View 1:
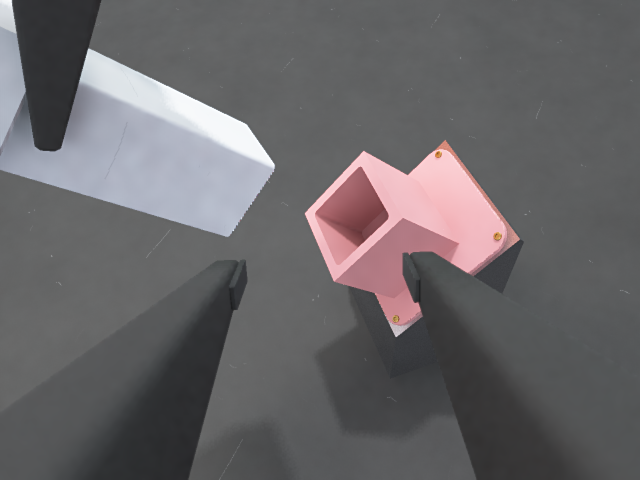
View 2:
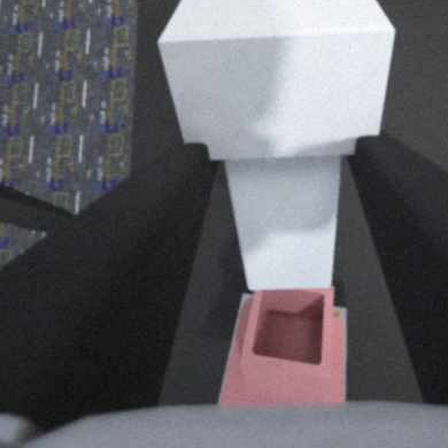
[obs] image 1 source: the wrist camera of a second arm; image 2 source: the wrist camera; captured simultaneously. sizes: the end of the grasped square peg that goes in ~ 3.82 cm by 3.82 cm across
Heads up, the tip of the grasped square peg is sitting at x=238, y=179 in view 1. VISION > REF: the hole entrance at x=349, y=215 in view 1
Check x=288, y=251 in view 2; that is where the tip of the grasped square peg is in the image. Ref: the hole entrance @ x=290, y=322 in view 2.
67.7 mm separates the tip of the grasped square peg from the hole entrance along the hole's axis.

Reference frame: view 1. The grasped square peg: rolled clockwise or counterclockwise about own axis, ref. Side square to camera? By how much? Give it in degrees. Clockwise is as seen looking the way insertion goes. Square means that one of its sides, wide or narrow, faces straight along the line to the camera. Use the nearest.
Clockwise, 22.7°
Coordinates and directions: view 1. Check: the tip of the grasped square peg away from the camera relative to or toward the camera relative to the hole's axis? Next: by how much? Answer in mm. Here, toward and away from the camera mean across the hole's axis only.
Away, 2.5 mm
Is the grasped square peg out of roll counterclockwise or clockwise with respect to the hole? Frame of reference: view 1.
Counterclockwise
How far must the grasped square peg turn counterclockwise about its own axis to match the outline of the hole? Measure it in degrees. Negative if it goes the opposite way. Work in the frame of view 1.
-9.7
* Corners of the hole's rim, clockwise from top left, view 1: x=360, y=164, x=390, y=217, x=337, y=267, x=313, y=213
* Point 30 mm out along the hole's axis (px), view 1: x=307, y=198
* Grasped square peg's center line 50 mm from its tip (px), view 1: x=130, y=137
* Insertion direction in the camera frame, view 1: [0.71, 0.25, 0.66]
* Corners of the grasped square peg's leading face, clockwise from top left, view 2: x=253, y=221, x=320, y=219, x=328, y=286, x=250, y=288
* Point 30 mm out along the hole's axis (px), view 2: x=288, y=297
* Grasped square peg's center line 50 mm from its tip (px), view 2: x=284, y=183
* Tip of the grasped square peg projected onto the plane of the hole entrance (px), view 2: x=291, y=313
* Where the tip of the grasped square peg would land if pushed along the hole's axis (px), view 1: x=342, y=221
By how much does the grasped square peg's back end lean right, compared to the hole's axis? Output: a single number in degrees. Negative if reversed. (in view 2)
-0.1
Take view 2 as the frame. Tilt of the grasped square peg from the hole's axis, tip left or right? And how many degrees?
Right, 0.1°
